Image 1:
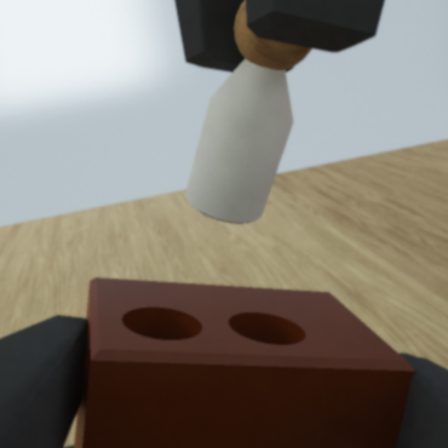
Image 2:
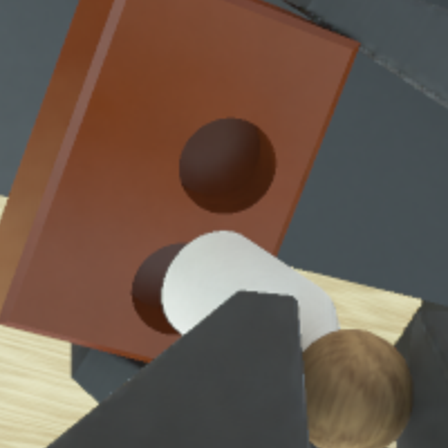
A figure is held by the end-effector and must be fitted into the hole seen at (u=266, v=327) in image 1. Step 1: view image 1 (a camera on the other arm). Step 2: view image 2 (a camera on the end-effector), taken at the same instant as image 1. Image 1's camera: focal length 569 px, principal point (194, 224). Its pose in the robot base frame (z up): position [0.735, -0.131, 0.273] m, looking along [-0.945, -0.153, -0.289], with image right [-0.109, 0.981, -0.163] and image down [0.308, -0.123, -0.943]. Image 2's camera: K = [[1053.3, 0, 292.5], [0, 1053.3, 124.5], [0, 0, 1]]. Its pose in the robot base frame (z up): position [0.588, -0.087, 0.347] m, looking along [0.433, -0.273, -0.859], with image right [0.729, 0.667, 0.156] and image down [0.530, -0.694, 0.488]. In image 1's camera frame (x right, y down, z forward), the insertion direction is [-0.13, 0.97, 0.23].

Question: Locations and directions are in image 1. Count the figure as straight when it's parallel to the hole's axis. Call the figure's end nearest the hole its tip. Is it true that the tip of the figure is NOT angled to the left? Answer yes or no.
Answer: no
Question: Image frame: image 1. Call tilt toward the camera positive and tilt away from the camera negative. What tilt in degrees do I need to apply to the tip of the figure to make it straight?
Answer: +14°
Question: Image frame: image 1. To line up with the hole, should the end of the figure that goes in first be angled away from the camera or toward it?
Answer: toward
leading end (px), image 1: (223, 204)
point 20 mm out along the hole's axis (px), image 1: (285, 215)
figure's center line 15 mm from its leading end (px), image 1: (248, 119)
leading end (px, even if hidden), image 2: (212, 283)
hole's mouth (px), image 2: (228, 166)
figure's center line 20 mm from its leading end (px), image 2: (301, 353)
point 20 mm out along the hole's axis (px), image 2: (263, 209)
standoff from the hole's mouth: 20.4 mm
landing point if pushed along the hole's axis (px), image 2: (183, 229)
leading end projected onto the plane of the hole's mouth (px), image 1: (206, 318)
